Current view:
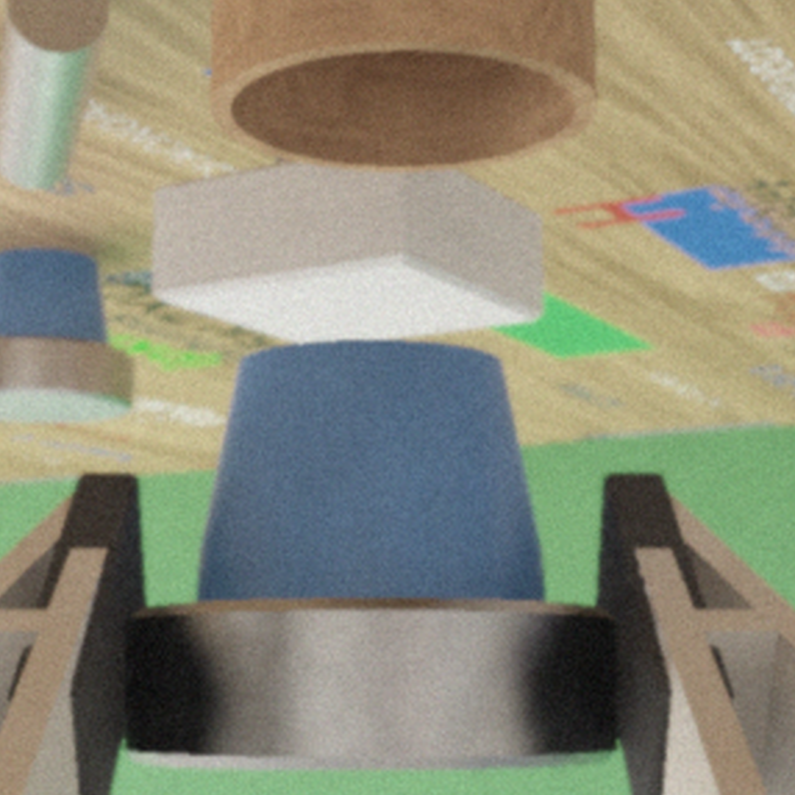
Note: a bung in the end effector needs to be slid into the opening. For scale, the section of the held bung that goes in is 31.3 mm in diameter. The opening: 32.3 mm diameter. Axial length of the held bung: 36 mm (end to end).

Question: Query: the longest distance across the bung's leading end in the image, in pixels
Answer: 263
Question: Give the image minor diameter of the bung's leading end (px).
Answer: 50
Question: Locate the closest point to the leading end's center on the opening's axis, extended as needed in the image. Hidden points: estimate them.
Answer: (404, 354)
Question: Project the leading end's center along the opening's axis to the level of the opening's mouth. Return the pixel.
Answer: (370, 133)
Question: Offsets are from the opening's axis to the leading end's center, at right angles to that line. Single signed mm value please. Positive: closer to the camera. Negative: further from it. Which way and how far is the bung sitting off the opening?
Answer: -5.4
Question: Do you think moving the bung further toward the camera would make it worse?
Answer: No
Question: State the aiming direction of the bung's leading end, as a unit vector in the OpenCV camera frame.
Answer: [0.00, -0.98, 0.21]
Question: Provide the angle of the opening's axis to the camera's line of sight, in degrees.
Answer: 70.7
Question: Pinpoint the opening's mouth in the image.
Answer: (403, 114)
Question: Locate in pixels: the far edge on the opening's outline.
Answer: (402, 166)
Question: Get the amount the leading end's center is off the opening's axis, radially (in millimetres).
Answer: 6.2
